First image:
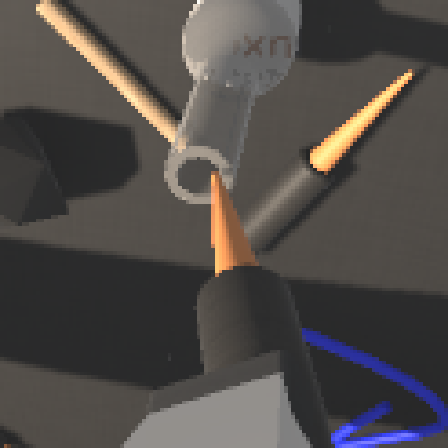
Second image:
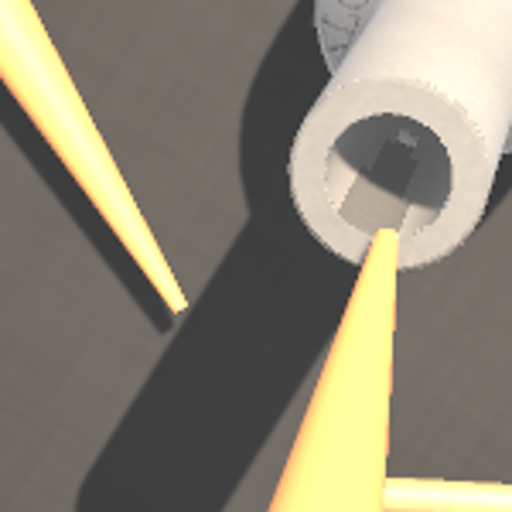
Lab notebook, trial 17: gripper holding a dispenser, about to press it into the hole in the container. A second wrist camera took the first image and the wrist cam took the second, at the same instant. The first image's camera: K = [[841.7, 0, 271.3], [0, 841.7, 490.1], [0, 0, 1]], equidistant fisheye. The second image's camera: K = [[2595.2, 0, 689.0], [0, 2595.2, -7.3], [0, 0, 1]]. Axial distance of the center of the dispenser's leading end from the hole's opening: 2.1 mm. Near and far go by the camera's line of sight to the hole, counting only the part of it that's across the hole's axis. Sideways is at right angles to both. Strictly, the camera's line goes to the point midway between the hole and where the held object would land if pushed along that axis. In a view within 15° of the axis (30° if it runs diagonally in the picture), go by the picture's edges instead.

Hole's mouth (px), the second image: (388, 175)
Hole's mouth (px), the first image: (199, 176)
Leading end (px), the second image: (386, 238)
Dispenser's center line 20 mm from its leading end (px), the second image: (355, 382)
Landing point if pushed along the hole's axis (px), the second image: (389, 231)

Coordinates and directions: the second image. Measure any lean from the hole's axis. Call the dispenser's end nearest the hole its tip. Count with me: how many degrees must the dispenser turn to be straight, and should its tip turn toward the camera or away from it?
13 degrees, away from the camera.

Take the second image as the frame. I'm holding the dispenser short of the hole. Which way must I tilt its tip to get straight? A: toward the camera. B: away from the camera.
B
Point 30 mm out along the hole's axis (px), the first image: (176, 258)

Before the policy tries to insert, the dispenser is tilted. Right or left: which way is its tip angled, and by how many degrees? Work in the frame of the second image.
Left, 6 degrees
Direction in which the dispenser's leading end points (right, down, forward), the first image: [-0.15, -0.73, 0.67]
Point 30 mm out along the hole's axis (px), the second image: (336, 286)

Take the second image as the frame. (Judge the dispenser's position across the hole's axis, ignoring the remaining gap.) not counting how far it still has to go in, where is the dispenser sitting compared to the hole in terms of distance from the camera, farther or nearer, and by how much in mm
farther, 4.1 mm

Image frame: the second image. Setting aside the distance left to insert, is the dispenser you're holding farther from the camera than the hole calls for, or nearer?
Farther
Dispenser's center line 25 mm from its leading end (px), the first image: (228, 232)
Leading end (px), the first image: (216, 175)
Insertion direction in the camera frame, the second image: [0.00, -0.17, 0.98]
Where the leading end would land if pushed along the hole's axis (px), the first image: (217, 170)

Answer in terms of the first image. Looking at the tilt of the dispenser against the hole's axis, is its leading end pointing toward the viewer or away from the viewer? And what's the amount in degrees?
9° away

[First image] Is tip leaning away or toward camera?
away

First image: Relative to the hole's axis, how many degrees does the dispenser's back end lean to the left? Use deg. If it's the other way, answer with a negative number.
-11
